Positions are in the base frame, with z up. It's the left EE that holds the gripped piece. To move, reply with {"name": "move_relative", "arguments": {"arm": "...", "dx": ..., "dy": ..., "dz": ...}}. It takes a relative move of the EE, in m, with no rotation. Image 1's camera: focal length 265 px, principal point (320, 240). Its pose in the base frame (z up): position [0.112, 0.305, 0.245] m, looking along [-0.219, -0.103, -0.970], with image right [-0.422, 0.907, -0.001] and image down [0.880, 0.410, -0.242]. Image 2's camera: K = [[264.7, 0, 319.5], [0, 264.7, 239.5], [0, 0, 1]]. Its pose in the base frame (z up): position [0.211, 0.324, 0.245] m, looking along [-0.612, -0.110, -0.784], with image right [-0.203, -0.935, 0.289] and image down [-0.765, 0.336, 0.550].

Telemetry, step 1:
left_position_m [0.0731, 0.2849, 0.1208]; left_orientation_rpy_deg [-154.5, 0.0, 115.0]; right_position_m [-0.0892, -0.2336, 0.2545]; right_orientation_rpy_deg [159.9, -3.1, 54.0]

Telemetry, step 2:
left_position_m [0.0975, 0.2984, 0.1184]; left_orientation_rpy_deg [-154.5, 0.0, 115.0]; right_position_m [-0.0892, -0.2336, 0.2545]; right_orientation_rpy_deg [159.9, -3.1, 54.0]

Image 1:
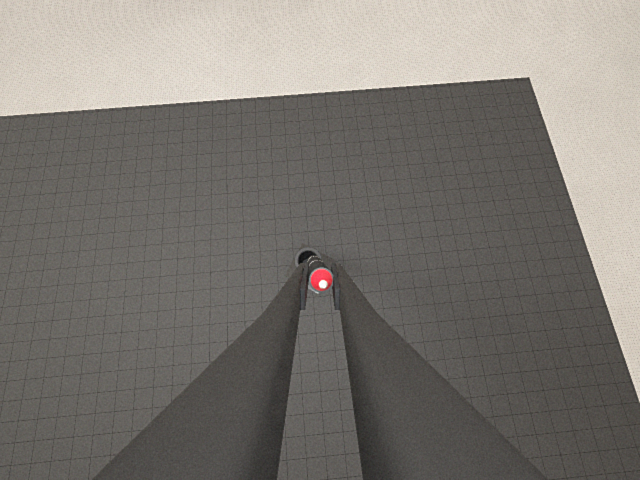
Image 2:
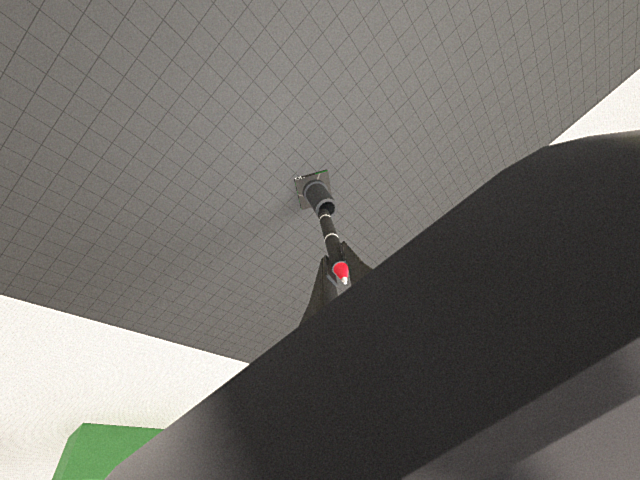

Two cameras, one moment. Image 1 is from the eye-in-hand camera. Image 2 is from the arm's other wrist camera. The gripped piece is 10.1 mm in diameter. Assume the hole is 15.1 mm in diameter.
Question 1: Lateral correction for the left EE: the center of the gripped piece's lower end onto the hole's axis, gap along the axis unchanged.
{"name": "move_relative", "arguments": {"arm": "left", "dx": 0.0005, "dy": -0.0048, "dz": 0.0000}}
